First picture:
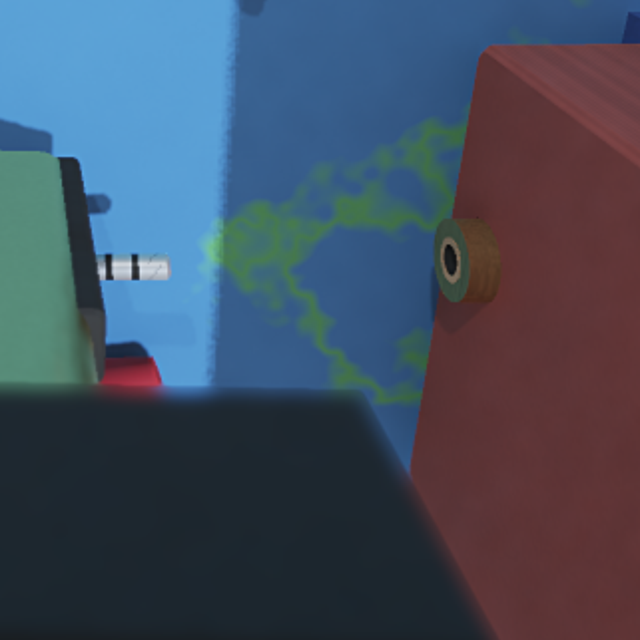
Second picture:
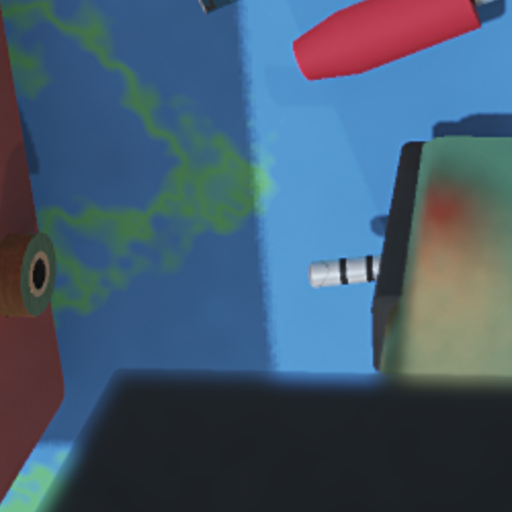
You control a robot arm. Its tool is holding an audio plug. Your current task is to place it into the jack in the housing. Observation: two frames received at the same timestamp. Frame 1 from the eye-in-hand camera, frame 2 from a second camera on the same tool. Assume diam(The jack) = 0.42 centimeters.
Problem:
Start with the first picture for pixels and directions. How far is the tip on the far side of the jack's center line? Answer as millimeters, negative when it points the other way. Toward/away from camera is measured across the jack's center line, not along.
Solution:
-1.7
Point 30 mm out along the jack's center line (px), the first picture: (224, 258)
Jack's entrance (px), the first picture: (450, 260)
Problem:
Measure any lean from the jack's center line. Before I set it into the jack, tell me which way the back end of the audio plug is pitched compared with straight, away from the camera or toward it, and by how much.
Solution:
Away from the camera by 4.6°
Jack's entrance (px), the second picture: (39, 273)
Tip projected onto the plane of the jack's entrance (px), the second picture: (32, 281)
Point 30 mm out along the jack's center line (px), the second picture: (256, 268)
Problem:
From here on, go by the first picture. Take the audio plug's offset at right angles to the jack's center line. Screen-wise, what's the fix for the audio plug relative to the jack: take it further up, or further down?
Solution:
Take it further up on the screen.
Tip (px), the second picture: (309, 274)
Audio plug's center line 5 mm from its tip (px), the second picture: (346, 271)
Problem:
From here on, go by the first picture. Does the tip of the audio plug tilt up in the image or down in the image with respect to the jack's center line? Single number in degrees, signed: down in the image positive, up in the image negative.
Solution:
-0.9
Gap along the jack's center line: 37.5 mm
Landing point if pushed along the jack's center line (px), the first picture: (457, 269)
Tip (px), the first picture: (170, 266)
